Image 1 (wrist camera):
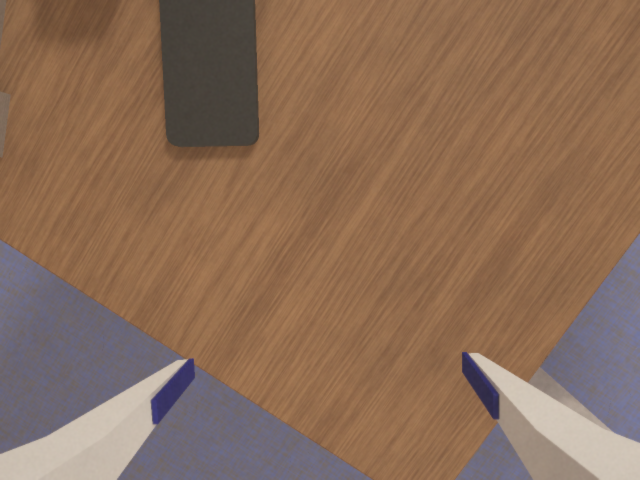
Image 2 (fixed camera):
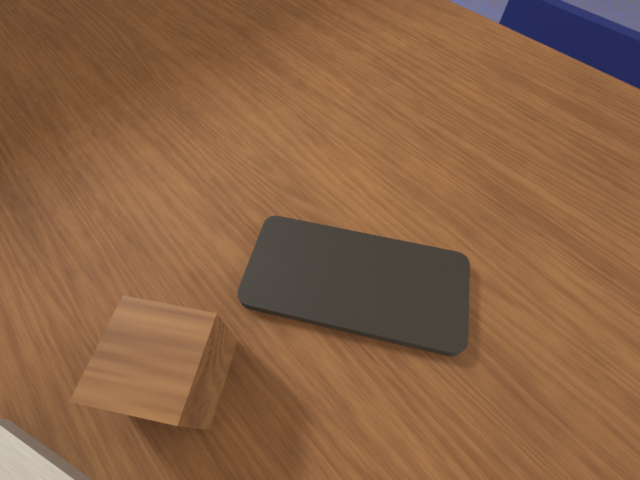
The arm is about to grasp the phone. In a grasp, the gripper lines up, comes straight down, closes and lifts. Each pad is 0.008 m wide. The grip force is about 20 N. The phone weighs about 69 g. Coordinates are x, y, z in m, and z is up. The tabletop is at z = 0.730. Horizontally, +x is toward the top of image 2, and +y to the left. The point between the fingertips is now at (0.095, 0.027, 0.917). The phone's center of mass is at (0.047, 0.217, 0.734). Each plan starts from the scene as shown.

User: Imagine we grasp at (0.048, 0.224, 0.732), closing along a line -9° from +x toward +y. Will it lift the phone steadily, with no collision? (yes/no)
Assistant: yes

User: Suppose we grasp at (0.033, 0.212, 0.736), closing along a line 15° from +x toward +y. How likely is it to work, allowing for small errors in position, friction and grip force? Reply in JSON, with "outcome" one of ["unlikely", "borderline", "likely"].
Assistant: {"outcome": "unlikely"}

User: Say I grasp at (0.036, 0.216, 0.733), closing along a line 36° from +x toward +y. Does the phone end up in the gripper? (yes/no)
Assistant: no
